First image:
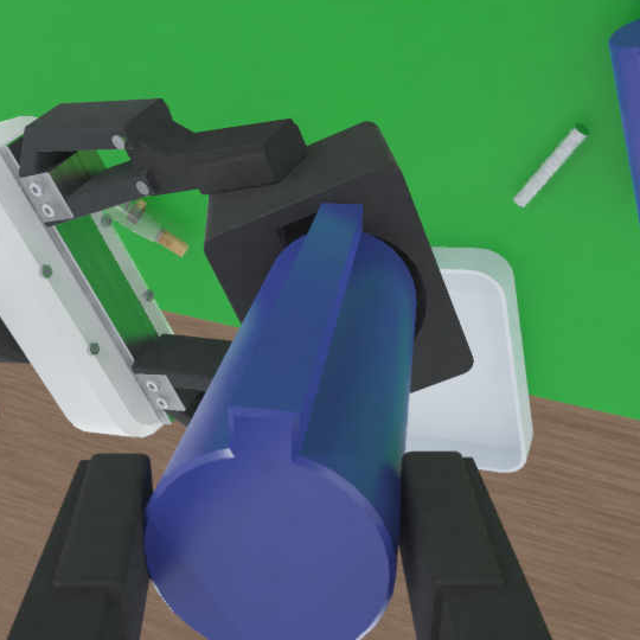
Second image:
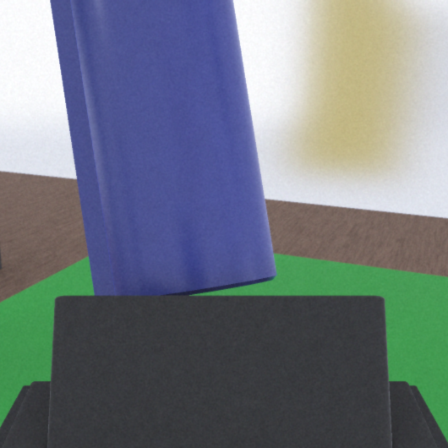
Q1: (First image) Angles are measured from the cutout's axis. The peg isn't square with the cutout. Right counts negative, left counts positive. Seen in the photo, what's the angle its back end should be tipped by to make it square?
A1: -11°
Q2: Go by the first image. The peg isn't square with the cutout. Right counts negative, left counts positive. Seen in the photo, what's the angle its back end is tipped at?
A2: 11°
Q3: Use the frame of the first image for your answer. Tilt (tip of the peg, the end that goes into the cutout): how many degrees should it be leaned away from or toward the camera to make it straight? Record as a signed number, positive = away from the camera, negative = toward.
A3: -7°
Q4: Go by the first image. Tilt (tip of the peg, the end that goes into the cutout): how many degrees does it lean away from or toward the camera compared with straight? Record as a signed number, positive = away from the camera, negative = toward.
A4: 7°
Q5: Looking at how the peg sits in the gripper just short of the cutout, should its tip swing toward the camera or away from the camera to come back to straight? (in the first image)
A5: Its tip should swing 7° toward the camera.
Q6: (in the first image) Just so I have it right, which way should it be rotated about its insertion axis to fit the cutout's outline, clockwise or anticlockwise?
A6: Anticlockwise
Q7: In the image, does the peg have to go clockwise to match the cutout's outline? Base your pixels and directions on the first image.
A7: No.
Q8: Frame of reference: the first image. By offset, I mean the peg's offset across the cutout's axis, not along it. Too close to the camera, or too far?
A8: Too close.
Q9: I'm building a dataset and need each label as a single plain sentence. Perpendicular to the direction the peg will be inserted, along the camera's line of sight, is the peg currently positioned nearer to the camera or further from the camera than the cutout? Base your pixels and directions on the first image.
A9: It is positioned nearer to the camera.
